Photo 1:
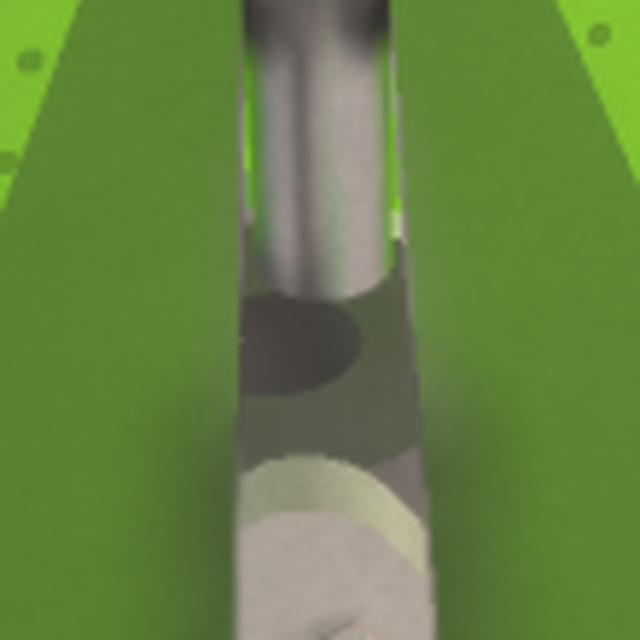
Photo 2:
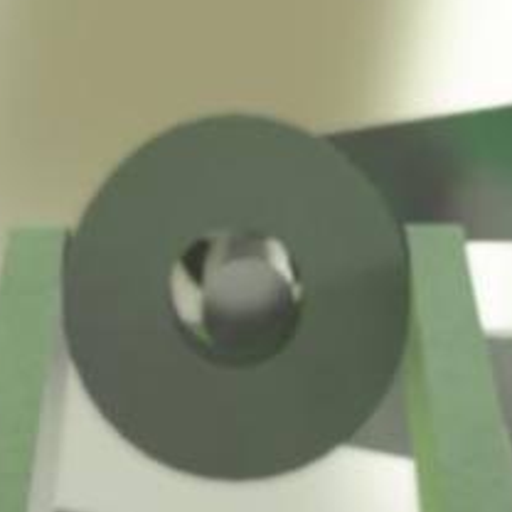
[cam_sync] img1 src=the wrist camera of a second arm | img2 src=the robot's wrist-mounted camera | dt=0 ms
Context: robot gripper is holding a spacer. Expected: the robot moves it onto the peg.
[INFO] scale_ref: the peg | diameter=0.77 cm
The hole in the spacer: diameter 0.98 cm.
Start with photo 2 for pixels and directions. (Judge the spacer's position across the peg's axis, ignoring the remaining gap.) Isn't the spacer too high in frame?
Yes
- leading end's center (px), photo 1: (276, 342)
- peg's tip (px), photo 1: (323, 259)
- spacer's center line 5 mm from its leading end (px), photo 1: (279, 414)
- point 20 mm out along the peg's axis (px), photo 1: (333, 546)
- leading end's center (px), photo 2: (236, 282)
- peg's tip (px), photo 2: (248, 308)
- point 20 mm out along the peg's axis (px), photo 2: (250, 352)
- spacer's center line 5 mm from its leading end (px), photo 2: (236, 291)
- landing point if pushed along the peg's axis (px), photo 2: (236, 271)
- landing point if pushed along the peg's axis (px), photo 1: (272, 251)
